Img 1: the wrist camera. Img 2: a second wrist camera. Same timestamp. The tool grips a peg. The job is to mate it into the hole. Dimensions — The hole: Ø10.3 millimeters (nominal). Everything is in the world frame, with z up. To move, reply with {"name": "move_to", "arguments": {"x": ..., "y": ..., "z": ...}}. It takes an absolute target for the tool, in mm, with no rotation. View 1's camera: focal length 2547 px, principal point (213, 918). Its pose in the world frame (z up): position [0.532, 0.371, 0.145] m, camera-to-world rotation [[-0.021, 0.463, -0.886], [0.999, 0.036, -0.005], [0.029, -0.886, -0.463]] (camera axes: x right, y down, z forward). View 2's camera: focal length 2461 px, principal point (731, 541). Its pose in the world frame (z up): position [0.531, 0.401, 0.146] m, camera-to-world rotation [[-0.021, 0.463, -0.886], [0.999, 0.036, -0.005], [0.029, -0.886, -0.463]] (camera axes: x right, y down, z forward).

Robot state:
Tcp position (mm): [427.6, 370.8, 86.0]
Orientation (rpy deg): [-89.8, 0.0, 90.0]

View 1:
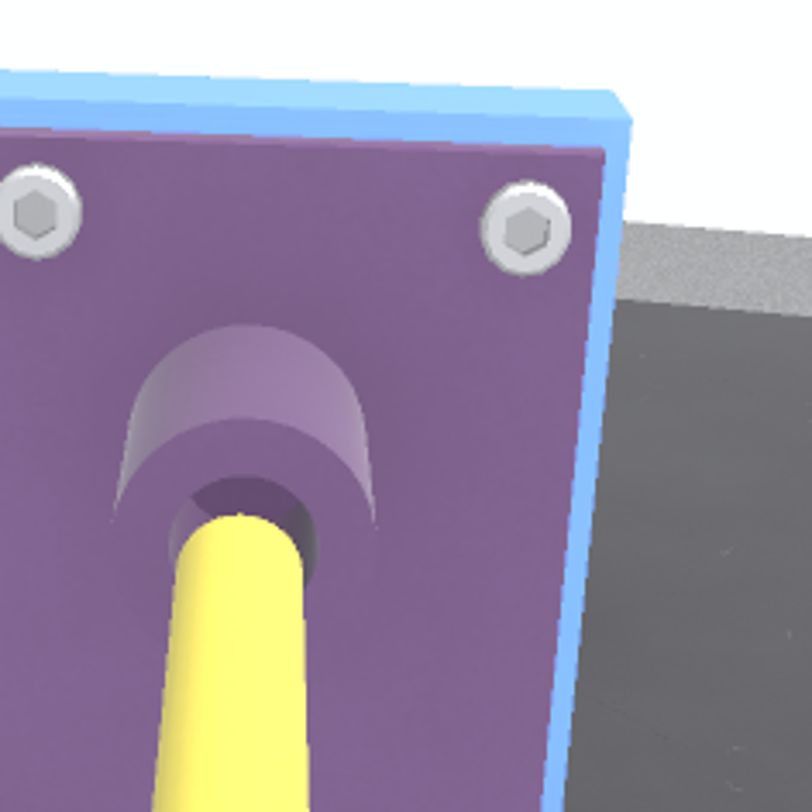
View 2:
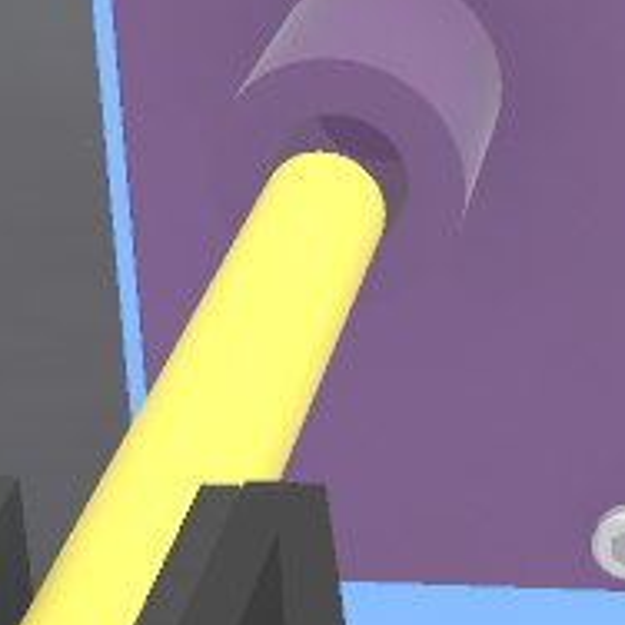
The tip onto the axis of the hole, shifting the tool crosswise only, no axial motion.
{"name": "move_to", "arguments": {"x": 427.6, "y": 371.0, "z": 86.4}}
